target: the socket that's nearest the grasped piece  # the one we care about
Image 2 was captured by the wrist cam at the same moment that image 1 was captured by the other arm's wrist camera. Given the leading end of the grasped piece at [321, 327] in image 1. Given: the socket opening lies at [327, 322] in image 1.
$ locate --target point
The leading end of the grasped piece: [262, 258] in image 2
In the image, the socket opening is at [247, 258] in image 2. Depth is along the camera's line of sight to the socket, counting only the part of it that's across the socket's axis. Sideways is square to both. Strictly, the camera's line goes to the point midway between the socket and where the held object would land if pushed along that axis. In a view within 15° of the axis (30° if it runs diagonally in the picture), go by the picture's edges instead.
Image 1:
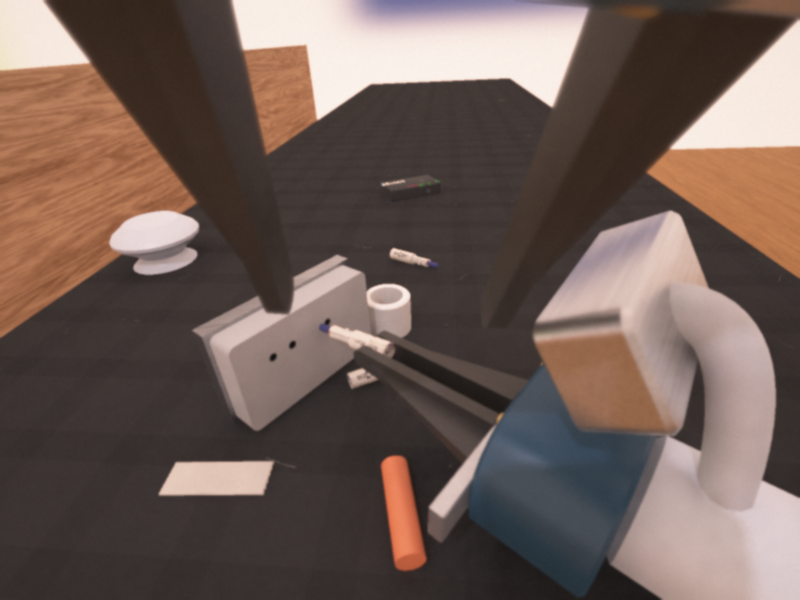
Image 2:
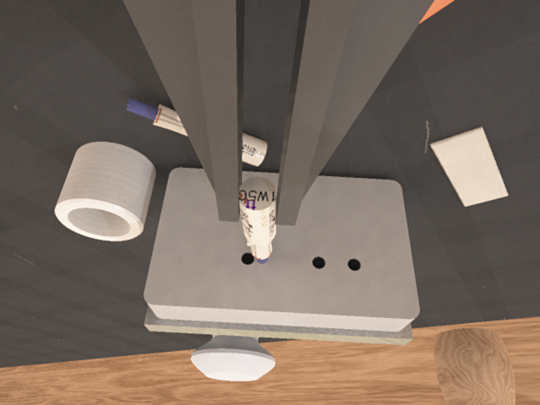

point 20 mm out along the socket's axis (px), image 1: [353, 335]
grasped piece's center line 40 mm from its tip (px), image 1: [378, 347]
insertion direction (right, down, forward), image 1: [-0.78, -0.30, 0.55]
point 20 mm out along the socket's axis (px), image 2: [247, 231]
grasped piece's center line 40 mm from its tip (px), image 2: [258, 205]
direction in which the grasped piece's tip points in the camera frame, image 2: [0.01, 0.46, 0.89]
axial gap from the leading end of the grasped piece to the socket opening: 0.7 mm
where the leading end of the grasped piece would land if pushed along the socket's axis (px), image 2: [262, 259]
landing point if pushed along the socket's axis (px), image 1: [320, 326]
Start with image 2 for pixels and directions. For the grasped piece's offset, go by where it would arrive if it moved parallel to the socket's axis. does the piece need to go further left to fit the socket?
yes
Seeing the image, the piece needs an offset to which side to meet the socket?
The left
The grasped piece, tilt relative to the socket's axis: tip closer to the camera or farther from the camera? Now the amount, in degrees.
farther, 4 degrees
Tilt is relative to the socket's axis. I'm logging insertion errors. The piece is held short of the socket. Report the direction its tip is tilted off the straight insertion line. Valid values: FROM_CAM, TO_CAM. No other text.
FROM_CAM
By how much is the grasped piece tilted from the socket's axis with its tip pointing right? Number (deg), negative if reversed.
3
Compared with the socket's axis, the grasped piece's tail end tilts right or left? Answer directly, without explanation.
left
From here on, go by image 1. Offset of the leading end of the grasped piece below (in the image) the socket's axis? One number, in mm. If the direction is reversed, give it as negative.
3.7
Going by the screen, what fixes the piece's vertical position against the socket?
Bring it higher
